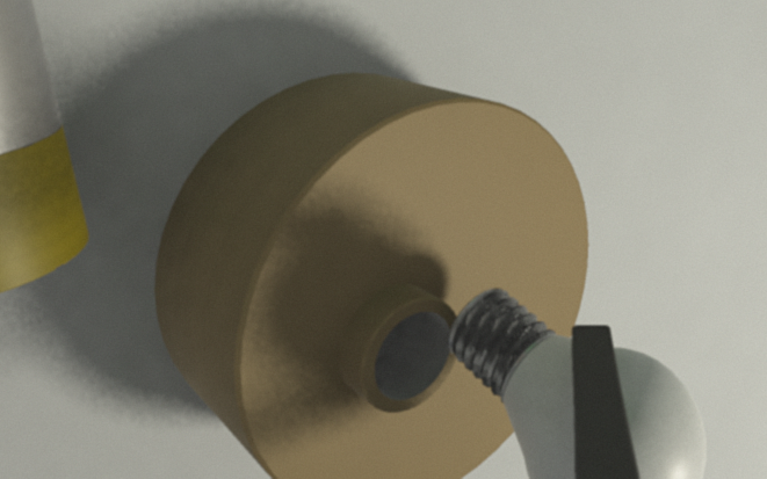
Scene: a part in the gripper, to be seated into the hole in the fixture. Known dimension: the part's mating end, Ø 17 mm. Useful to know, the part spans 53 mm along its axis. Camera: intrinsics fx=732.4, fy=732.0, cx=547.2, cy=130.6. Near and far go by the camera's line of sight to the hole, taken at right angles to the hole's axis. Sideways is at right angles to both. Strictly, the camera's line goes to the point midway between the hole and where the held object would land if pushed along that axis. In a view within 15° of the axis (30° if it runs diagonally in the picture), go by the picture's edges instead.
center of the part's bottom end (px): [476, 319]
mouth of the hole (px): [414, 355]
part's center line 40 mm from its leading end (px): [626, 453]
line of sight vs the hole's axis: 44°
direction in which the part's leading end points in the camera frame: [-0.72, -0.46, 0.52]
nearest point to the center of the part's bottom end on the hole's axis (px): [425, 363]
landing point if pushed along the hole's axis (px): [465, 313]

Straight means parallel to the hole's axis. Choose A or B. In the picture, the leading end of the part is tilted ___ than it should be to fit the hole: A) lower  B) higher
B

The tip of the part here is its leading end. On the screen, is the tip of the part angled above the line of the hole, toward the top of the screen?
Yes

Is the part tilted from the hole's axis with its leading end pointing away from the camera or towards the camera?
towards

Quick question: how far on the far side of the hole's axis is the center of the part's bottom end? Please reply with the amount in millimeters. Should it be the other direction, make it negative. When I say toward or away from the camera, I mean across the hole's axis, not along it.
6.2

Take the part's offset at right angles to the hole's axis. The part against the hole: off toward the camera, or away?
away
